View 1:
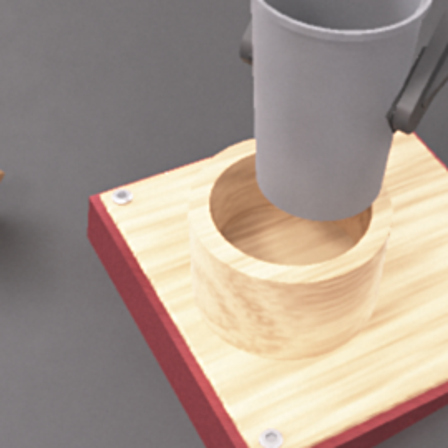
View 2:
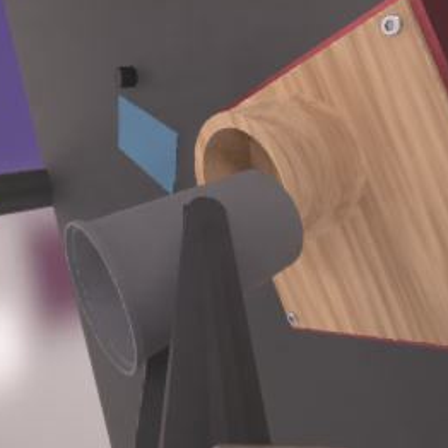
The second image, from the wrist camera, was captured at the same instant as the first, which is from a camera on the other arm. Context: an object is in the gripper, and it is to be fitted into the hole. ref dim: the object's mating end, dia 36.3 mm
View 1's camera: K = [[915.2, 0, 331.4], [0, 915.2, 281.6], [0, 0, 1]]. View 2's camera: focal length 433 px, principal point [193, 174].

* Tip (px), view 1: [319, 174]
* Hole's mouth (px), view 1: [291, 204]
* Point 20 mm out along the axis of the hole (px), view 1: [295, 150]
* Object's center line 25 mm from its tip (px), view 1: [326, 106]
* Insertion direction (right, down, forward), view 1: [-0.09, 0.64, 0.77]
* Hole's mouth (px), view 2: [240, 188]
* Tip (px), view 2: [263, 218]
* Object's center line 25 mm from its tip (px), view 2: [207, 245]
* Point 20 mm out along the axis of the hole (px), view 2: [196, 206]
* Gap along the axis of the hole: 0.2 mm
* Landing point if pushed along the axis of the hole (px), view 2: [263, 218]
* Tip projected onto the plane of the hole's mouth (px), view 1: [319, 175]
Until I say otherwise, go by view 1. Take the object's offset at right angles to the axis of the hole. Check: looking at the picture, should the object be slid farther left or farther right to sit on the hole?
Farther left
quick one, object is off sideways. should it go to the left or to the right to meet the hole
to the left
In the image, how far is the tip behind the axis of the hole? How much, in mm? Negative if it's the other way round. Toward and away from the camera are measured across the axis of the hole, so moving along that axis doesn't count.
+12.5
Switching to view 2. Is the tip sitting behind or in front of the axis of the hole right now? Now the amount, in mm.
5.4 mm in front
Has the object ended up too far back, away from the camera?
No
